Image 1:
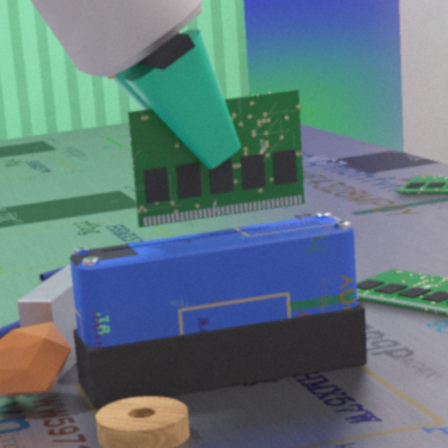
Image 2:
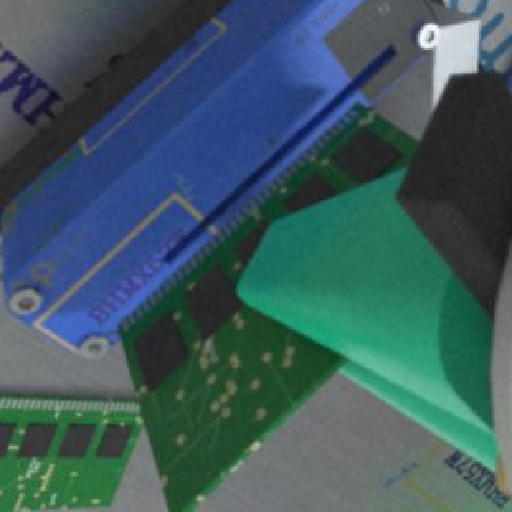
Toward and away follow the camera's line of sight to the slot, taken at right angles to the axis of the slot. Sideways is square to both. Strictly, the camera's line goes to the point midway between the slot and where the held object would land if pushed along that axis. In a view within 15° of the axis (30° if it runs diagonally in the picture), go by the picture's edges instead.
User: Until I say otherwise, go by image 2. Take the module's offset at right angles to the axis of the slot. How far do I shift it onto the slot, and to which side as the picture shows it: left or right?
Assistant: 16 mm to the right
